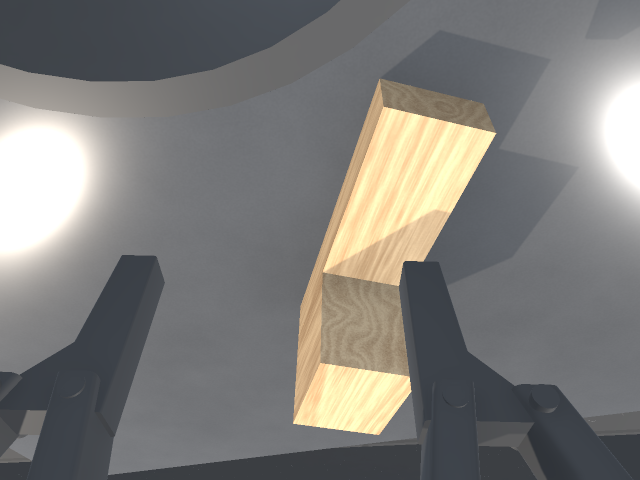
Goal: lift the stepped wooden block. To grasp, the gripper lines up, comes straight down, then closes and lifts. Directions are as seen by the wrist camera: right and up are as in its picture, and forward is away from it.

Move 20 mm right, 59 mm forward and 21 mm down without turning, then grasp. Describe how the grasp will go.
It's held firmly, and lifts cleanly.

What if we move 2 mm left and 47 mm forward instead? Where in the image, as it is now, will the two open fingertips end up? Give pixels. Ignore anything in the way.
(201, 261) and (370, 265)

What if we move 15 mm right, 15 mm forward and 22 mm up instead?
(239, 181) and (450, 185)
